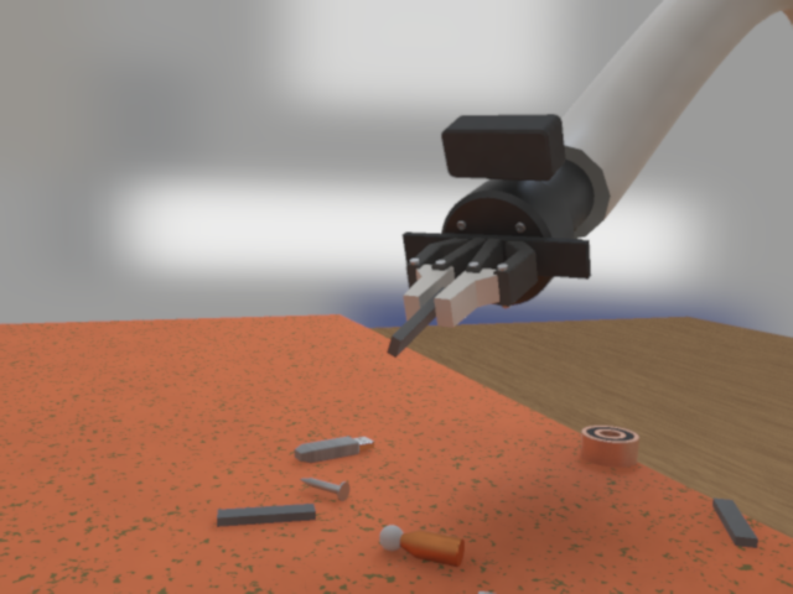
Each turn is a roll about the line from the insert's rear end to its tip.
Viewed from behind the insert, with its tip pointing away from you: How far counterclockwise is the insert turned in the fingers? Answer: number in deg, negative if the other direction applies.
+26
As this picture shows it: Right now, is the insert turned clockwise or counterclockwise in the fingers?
Clockwise
